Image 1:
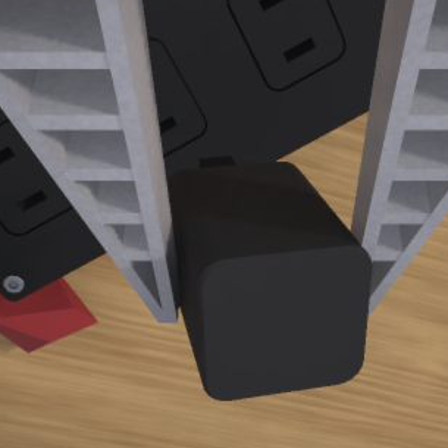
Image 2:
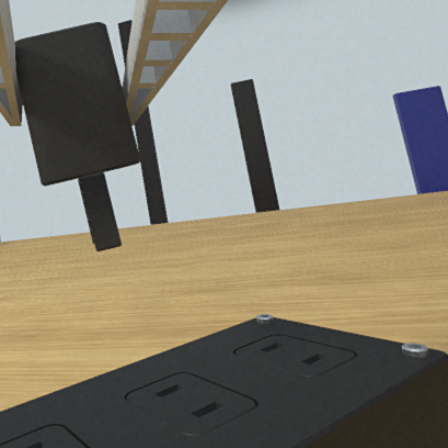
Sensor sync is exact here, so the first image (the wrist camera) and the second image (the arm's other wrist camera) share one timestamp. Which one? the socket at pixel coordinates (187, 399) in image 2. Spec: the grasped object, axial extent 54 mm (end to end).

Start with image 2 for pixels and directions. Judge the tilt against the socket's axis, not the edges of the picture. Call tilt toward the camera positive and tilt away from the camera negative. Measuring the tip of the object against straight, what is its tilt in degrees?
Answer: -2.5°

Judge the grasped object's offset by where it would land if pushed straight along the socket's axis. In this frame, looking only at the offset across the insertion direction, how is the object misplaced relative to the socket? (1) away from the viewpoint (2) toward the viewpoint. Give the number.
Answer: 1

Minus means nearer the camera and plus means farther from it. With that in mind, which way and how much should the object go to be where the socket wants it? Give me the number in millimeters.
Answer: -5.3 mm

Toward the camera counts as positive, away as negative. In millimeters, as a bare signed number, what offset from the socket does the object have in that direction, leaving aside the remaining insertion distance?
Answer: -5.3

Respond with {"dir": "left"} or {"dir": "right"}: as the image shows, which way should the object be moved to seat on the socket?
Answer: {"dir": "right"}

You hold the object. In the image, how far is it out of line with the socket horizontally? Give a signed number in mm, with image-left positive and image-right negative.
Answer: +13.4 mm

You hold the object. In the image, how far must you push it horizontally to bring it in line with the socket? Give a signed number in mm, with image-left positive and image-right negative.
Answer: -13.4 mm

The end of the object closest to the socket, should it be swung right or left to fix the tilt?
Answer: It should be swung left.

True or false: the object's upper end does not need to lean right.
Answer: false

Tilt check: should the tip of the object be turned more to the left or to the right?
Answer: left
